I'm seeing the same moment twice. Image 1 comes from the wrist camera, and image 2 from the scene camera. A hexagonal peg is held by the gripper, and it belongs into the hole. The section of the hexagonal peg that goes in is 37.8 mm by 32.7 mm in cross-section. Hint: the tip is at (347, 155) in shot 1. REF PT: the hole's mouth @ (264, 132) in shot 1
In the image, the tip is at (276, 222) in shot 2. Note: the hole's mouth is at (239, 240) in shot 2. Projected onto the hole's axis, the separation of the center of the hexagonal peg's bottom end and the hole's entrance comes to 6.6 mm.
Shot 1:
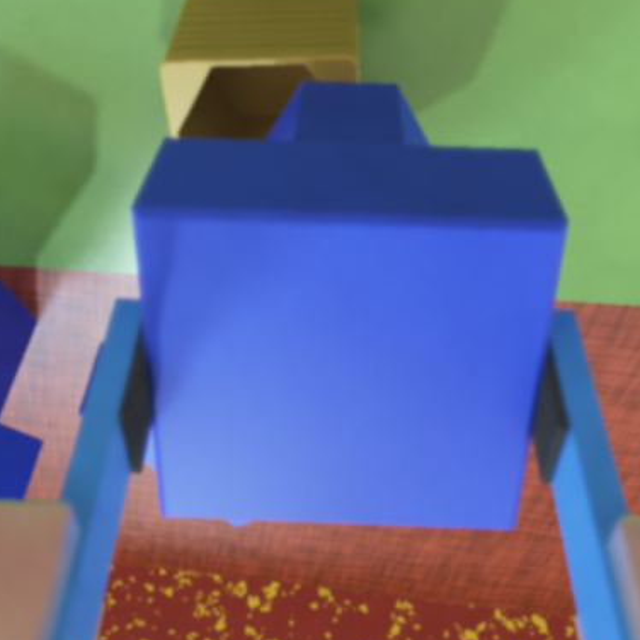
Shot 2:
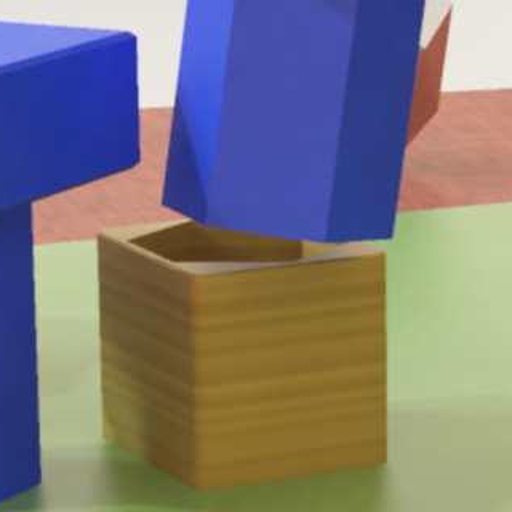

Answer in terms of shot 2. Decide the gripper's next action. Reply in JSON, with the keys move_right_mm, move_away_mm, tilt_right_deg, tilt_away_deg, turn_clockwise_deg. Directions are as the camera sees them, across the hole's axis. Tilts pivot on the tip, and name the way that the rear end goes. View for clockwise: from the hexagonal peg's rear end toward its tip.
{"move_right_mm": -6.1, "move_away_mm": 16.7, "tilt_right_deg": -8, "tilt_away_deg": -4, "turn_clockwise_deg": -3}
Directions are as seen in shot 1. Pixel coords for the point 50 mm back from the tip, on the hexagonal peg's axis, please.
(344, 293)
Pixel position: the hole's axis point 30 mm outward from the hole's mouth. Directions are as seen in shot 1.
(251, 221)
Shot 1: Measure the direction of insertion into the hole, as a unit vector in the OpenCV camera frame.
[0.02, -0.60, 0.80]
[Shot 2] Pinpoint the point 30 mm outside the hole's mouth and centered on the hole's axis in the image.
(236, 60)
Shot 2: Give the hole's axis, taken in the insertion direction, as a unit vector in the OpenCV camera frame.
[0.01, 0.96, 0.28]
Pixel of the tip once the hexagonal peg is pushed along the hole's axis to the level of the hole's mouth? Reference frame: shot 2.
(277, 262)
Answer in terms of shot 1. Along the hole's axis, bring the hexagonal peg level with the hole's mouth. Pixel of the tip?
(347, 138)
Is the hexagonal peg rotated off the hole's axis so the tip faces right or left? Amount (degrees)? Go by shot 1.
Right, 1 deg
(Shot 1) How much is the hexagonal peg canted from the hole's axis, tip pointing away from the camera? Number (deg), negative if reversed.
9
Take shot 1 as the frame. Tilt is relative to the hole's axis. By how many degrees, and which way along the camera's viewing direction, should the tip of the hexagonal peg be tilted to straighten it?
9° toward the camera
